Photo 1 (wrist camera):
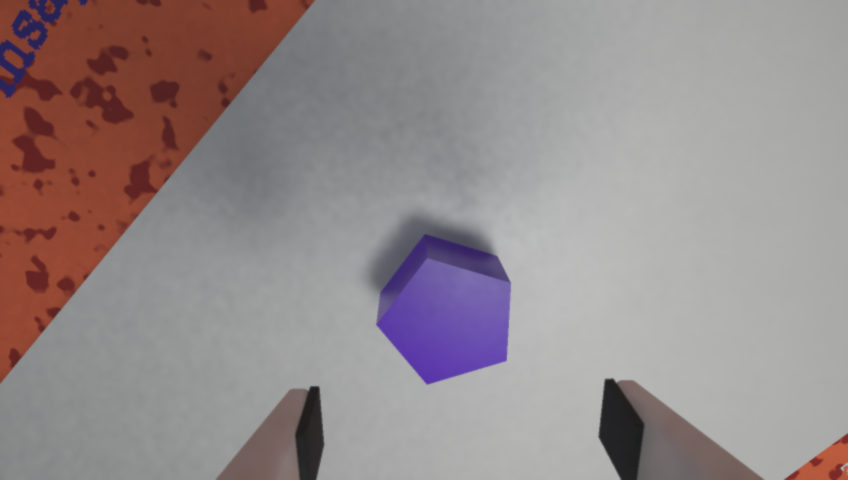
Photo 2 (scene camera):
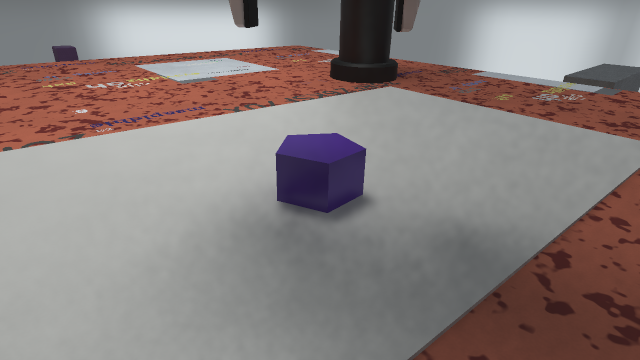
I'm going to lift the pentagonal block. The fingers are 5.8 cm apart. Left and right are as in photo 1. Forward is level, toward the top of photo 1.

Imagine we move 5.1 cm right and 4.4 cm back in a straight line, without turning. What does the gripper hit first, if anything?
Nothing
